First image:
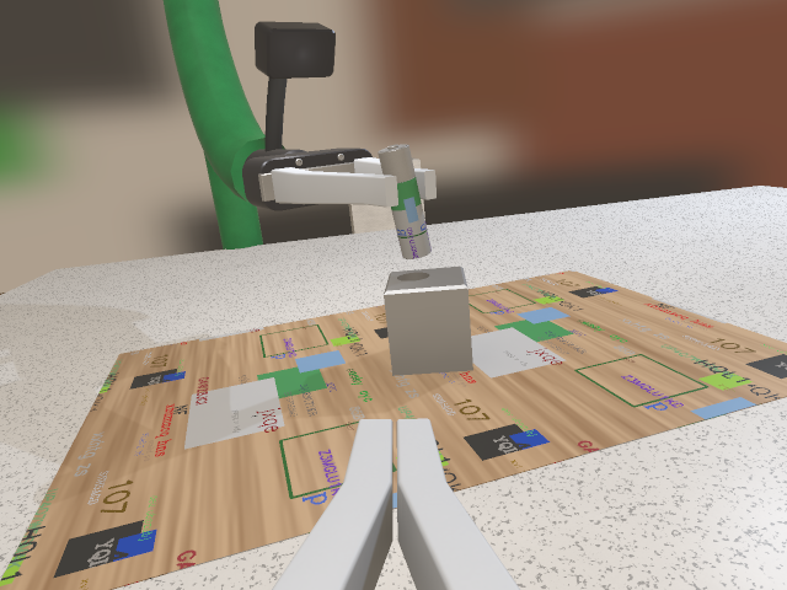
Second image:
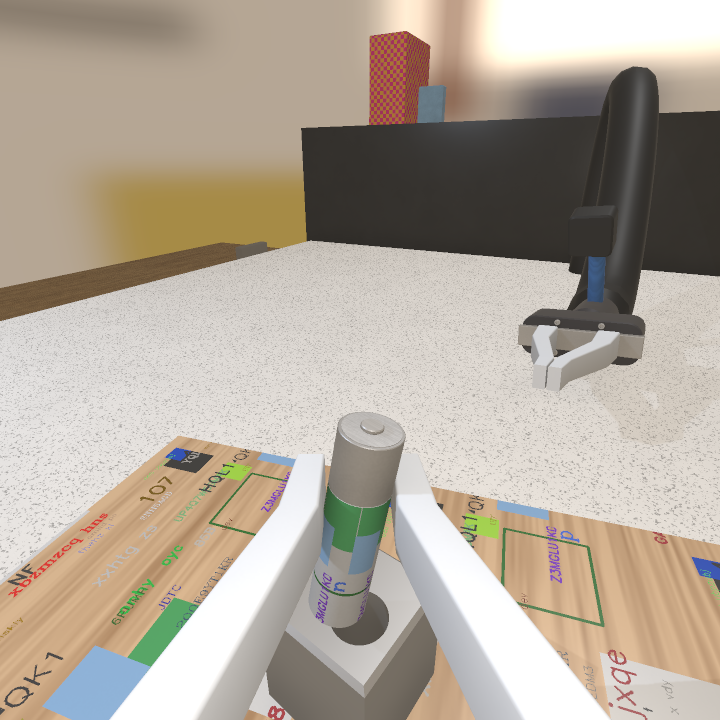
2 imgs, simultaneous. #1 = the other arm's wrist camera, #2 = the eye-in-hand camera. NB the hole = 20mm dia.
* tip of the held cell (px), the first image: (417, 254)
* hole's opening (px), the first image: (413, 276)
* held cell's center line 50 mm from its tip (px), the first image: (399, 173)
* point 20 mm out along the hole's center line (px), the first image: (410, 244)
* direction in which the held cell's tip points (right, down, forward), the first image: [0.22, 0.90, 0.38]
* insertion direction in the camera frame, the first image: [0.10, 0.95, 0.29]
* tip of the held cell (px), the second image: (336, 601)
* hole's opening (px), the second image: (359, 616)
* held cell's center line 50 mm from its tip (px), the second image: (362, 474)
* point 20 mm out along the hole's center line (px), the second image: (359, 573)
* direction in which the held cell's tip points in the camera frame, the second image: [-0.16, 0.91, 0.38]
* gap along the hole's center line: 12.2 mm
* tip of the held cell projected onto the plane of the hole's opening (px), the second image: (337, 627)
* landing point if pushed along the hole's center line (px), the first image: (418, 273)
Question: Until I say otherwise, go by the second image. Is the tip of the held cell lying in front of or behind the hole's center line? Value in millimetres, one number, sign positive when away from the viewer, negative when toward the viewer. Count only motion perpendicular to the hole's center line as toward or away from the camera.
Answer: -3.6
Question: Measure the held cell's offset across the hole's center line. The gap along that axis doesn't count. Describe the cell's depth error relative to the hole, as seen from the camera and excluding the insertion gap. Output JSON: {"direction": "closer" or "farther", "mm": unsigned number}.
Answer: {"direction": "closer", "mm": 3.6}
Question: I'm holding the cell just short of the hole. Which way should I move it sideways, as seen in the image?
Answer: Right.
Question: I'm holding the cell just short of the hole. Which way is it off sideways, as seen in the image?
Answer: Left.
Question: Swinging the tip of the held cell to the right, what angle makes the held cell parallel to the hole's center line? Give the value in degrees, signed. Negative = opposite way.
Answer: 9
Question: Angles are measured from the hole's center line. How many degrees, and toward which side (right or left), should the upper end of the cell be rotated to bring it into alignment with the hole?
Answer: 9° to the left
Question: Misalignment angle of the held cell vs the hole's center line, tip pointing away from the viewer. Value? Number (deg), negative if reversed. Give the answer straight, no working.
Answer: 0
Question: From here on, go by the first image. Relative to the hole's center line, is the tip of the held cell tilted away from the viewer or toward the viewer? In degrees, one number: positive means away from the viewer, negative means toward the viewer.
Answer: 6
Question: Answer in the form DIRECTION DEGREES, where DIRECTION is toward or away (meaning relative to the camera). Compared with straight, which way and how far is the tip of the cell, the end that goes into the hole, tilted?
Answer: away 6
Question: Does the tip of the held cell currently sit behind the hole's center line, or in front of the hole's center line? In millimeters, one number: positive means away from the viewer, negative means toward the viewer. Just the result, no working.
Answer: 7.3
